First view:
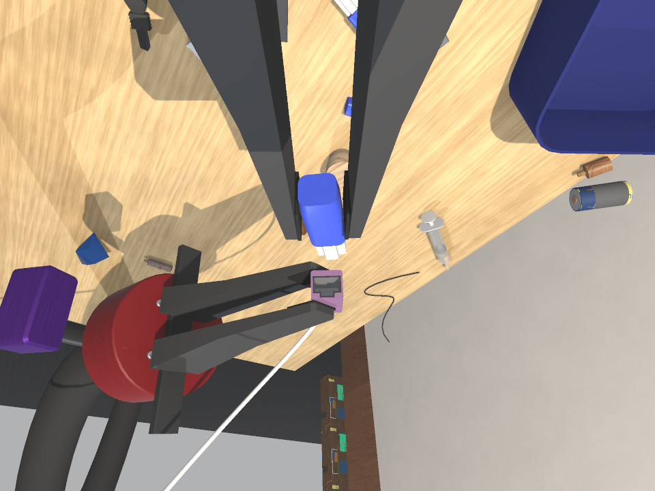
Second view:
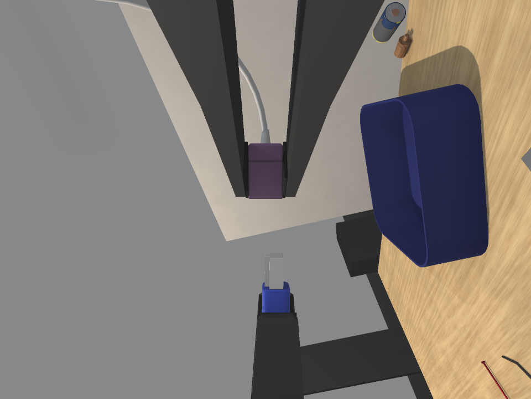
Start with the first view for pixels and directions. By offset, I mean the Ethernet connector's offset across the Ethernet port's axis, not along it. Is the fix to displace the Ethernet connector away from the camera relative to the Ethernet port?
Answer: No
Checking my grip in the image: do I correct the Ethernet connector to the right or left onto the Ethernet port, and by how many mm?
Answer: Left, 2.4 mm
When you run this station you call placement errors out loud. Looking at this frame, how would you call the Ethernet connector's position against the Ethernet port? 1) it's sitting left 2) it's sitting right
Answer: 2
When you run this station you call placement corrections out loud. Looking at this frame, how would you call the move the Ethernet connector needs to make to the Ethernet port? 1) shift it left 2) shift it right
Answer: 1
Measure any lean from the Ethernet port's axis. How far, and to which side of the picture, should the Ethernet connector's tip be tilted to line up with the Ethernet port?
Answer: 6.9° to the left
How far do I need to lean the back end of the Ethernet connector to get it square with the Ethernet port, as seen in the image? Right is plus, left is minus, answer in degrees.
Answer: 6.9°
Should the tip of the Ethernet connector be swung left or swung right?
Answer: It should be swung left.
